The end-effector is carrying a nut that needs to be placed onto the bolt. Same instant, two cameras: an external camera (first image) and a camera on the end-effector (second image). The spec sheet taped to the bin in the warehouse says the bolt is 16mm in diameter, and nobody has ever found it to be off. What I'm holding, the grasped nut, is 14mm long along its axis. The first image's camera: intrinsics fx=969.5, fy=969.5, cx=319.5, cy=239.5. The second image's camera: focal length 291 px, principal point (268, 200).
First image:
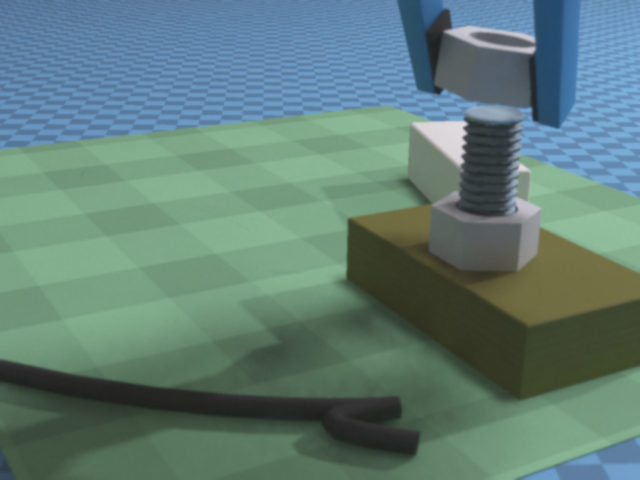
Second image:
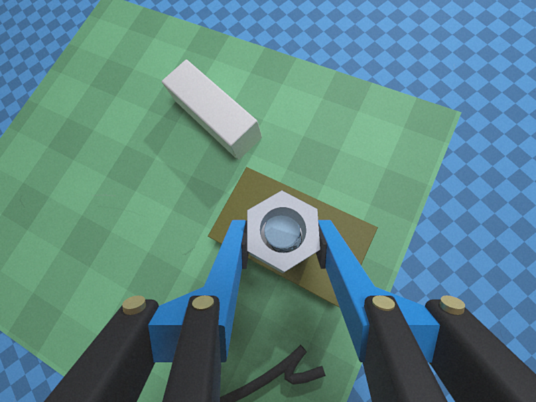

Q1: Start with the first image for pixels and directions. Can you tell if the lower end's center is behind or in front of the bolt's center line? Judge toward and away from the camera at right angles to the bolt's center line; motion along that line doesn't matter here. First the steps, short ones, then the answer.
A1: Lower end at (491, 92), bolt at (494, 112)
Gap along the axis ≈ 5.8 mm
Pushed straight on, it lands at (489, 114)
Its miss has a component of 2.7 px toward the viewer
Scale that way ≈ 0.87 px/mm
Offset = 2.7 / 0.87 = 3.1 mm
Final answer: in front
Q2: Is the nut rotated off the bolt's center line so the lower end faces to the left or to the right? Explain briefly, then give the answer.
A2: Lower end at (491, 92)
10 mm back along its center line: (499, 53)
If it were straight, that would be at (494, 53)
The difference has a component of 4.7 px to the right
At about 4.03 px/mm, that's 4.7 / 4.03 = 1.2 mm
Its tail end leans asin(1.2 / 10) = 7° that way, so its lower end points to the left
Final answer: left
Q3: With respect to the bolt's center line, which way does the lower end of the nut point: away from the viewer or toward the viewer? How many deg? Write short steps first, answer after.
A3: If it were straight, the nut would be seen about 78° from end-on
It's seen about 77° from end-on
Its tail end leans 78 - 77 = 1° toward the viewer, so its lower end points away from the viewer
Final answer: 1° away
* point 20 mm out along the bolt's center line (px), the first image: (500, 34)
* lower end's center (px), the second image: (281, 235)
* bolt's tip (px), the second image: (281, 230)
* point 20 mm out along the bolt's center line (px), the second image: (277, 221)
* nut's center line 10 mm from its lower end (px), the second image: (282, 231)
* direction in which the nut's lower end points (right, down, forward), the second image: [0.00, 0.28, 0.96]
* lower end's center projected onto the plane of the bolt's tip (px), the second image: (282, 237)
